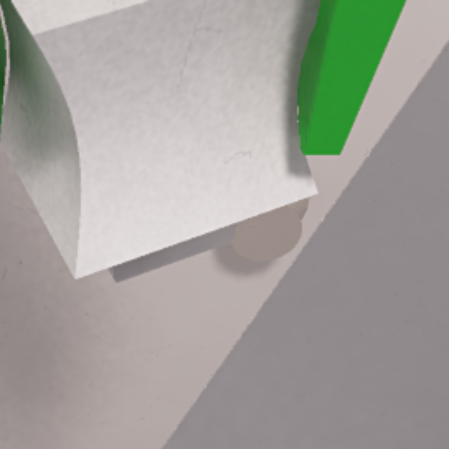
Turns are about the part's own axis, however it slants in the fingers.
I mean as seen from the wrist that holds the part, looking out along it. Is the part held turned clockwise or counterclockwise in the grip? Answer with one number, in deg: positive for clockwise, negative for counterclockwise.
-25.2
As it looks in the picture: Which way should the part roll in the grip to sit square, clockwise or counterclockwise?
Clockwise
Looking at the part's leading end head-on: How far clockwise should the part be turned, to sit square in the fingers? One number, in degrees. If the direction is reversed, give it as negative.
-25.2
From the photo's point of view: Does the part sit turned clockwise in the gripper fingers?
No
